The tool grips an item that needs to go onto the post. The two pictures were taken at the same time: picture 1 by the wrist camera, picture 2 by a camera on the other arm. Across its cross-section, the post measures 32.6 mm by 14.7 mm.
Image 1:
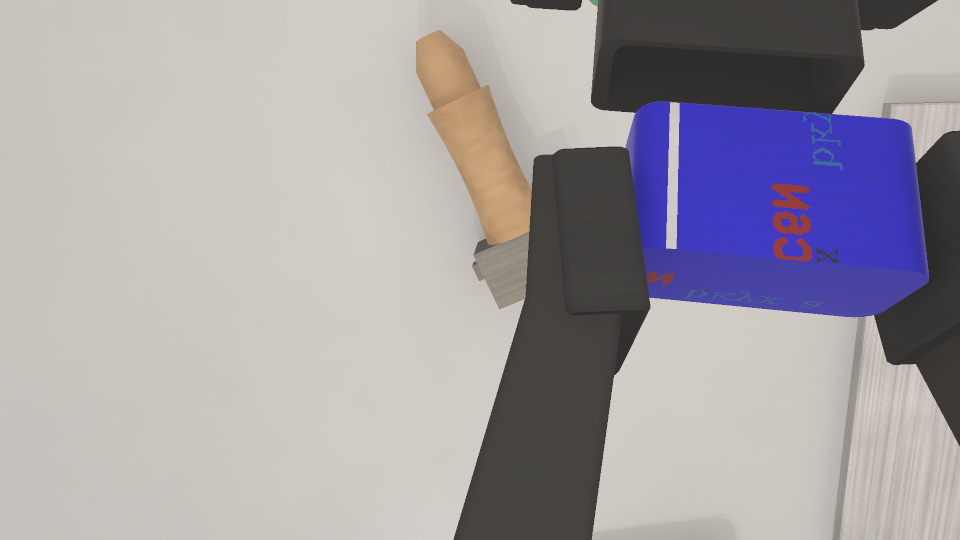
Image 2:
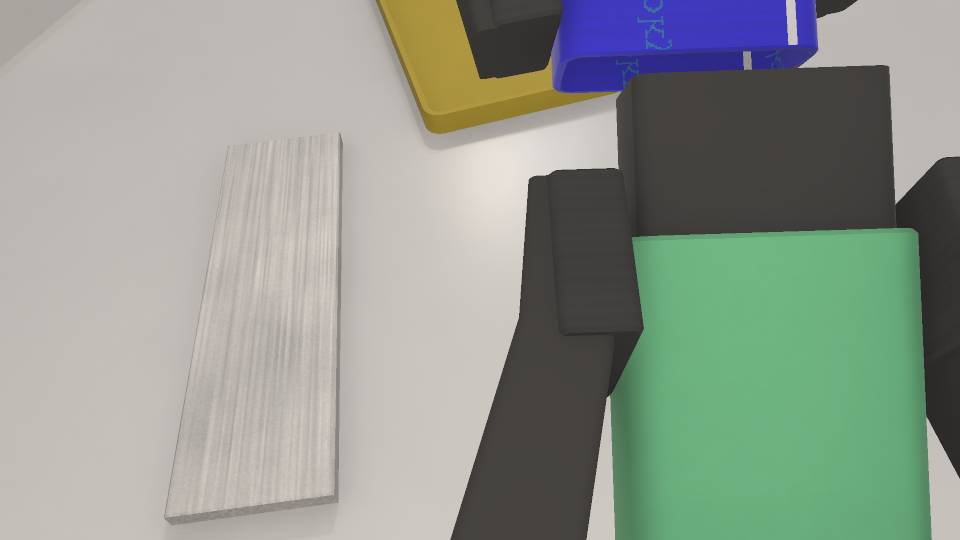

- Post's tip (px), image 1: [718, 85]
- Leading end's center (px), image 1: [756, 144]
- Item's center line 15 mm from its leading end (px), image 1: [759, 243]
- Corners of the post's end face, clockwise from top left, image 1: [601, 38], [871, 57], [822, 127], [589, 109]
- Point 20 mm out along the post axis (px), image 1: [719, 218]
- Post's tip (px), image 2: [744, 85]
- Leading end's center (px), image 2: [677, 72]
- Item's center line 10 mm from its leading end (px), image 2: [674, 4]
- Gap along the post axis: 4.1 mm
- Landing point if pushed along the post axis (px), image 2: [678, 100]
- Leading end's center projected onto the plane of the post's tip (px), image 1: [755, 120]
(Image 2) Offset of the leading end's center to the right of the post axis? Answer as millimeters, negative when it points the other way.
-8.8
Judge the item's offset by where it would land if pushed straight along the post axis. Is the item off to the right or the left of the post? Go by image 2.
It's off to the left.
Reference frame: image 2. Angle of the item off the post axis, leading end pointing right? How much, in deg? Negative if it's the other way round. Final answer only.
1
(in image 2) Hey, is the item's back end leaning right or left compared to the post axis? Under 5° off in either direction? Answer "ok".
ok
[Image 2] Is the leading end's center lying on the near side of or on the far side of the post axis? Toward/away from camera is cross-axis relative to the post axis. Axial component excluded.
Far side
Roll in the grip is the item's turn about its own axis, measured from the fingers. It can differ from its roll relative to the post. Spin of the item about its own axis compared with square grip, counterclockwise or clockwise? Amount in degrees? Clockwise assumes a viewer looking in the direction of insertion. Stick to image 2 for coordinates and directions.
0°
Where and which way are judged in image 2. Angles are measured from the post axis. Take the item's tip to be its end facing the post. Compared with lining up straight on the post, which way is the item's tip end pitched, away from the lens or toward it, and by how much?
Toward the lens, 2°
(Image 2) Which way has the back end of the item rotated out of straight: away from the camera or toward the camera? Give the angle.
Away from the camera, 2°
